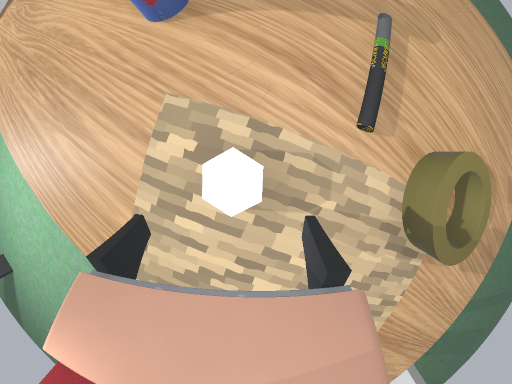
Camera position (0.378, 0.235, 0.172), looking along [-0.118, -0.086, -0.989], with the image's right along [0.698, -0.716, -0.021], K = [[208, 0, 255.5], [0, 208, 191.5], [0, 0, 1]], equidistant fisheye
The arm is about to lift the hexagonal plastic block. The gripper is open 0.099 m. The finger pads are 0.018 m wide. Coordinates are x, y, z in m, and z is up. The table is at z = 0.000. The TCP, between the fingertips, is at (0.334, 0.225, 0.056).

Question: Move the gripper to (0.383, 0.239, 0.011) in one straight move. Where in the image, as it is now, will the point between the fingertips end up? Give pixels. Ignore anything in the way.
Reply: (260, 152)

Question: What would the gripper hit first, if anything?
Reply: Nothing
